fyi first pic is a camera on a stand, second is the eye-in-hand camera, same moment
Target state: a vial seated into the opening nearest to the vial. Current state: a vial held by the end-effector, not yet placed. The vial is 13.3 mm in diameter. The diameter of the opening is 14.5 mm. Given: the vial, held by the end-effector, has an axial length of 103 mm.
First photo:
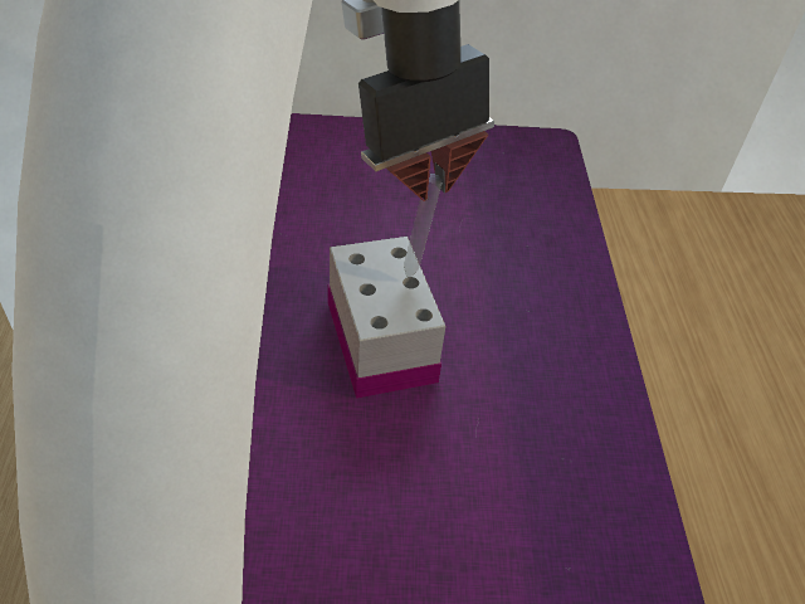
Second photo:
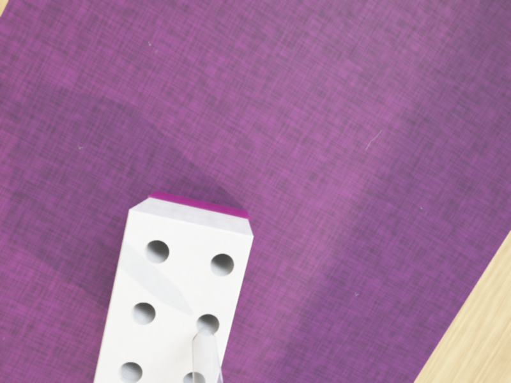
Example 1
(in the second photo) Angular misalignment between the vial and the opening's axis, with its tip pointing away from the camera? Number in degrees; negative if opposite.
0
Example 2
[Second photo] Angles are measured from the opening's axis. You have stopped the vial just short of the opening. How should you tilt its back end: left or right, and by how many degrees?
Left, 7°
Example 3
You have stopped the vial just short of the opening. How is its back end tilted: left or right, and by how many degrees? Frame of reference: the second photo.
Right, 7°
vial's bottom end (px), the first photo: [408, 277]
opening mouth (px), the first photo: [410, 282]
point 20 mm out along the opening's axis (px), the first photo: [412, 266]
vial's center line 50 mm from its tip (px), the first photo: [420, 232]
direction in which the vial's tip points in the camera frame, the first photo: [-0.18, 0.71, 0.68]
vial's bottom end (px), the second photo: [202, 329]
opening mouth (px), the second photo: [207, 325]
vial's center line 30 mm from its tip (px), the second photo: [206, 364]
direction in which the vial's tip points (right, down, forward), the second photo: [-0.22, -0.14, 0.97]
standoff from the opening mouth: 6.5 mm
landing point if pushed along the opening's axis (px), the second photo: [203, 323]
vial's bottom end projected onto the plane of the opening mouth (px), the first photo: [408, 282]
